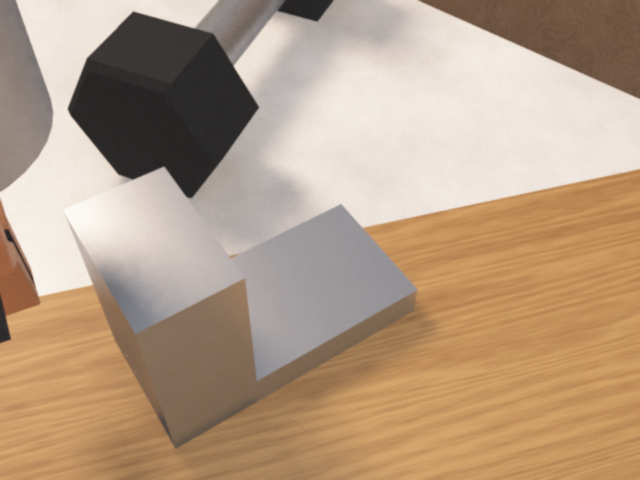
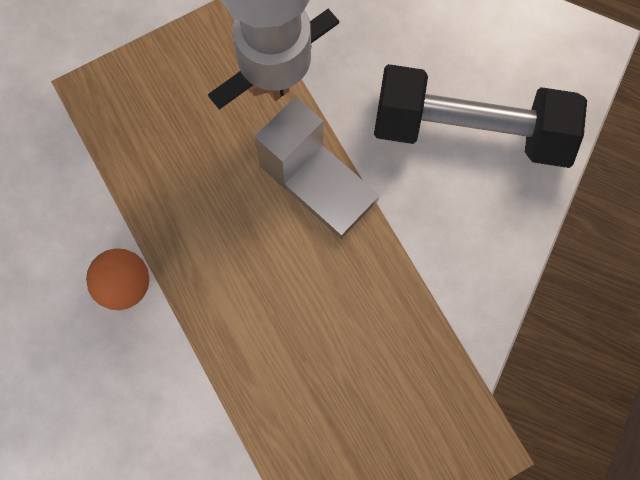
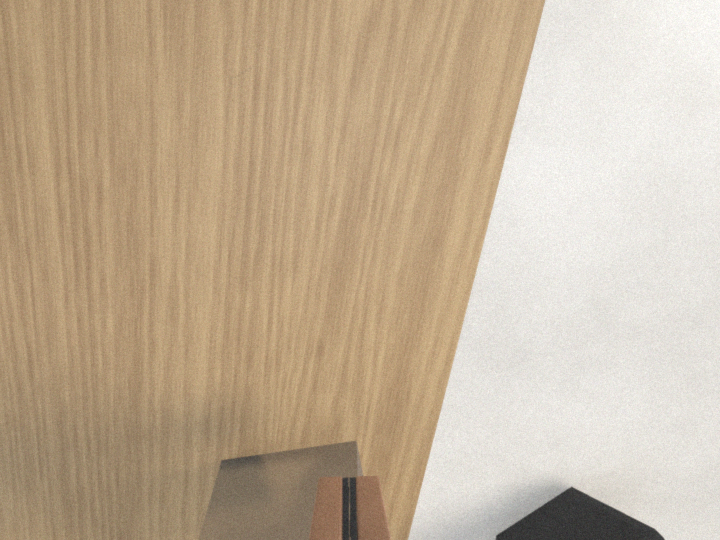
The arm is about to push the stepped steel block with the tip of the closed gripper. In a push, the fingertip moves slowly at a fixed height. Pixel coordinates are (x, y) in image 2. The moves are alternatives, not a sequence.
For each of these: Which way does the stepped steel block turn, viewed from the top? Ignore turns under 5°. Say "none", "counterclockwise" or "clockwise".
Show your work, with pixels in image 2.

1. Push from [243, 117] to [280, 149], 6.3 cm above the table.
Center of mass: [302, 158]
Looking along the push, its line passes 1.6 cm right of the center of mass.
Pushing on the right turns it counterclockwise.
Answer: counterclockwise

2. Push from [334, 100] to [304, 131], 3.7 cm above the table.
Center of mass: [302, 158]
Looking along the push, its line passes 1.4 cm right of the center of mass.
Pushing on the right turns it counterclockwise.
Answer: counterclockwise
